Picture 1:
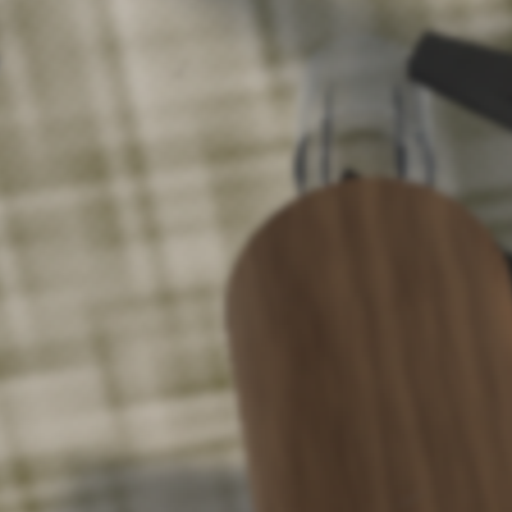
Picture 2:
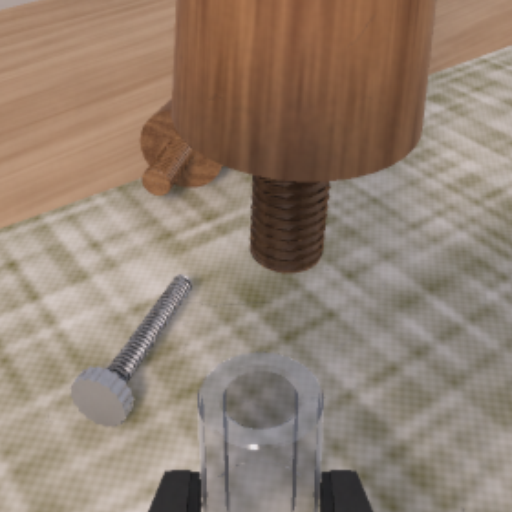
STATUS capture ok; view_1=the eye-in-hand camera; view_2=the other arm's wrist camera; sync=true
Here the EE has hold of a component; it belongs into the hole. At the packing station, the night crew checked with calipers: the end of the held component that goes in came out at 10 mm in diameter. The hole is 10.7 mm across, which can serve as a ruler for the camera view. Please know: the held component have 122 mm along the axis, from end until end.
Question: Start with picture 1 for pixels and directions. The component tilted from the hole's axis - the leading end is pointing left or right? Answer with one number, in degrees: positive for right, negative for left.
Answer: -5
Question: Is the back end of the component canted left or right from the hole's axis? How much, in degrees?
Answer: Right, 5°
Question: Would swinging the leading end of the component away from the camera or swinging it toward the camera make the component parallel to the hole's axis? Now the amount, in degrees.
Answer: 0°
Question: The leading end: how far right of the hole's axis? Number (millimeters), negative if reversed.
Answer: -2
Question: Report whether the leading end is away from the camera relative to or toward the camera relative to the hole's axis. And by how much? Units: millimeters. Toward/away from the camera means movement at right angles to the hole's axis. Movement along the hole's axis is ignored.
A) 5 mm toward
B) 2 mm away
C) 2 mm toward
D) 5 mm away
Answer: A
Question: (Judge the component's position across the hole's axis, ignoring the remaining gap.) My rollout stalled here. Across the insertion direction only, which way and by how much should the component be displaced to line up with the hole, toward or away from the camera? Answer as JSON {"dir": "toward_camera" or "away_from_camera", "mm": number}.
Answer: {"dir": "away_from_camera", "mm": 5}
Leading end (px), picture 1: (351, 216)
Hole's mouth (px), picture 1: (364, 171)
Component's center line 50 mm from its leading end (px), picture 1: (398, 462)
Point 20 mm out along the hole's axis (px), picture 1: (365, 244)
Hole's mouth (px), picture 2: (260, 395)
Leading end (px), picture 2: (286, 250)
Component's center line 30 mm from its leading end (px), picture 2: (301, 44)
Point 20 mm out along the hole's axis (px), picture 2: (260, 279)
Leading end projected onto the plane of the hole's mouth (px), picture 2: (283, 376)
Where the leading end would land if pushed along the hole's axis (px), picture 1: (351, 137)
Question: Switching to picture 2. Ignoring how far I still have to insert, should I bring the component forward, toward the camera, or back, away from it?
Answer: I should bring it forward.
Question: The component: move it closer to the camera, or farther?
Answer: Closer
